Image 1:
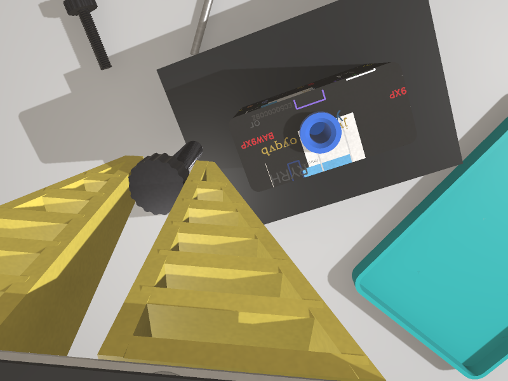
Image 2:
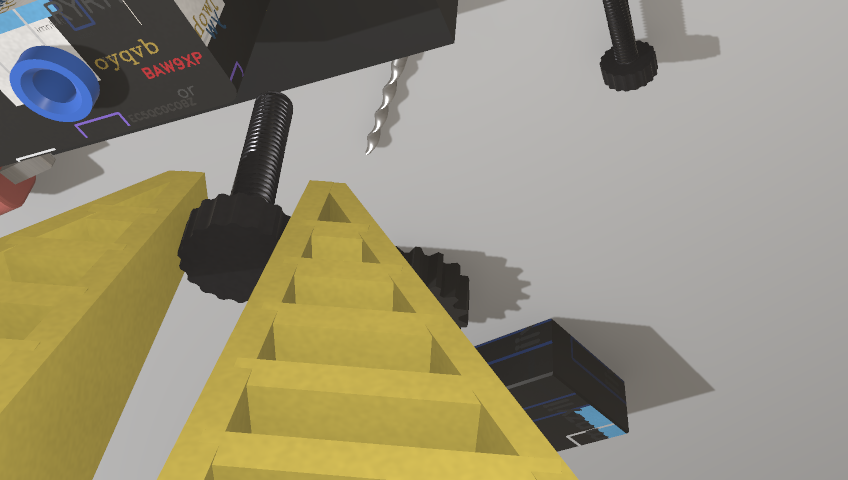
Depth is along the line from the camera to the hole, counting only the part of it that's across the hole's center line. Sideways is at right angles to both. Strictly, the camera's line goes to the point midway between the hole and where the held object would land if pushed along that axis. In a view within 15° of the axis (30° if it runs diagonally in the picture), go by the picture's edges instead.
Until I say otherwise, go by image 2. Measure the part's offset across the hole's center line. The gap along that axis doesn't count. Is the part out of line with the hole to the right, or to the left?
right
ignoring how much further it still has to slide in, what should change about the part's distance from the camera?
make it farther
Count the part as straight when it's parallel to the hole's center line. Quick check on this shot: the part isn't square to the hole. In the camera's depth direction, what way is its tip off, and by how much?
Away from the camera, 7°
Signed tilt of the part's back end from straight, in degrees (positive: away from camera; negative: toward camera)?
-7°
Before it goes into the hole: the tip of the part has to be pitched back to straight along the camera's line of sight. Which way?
Toward the lens
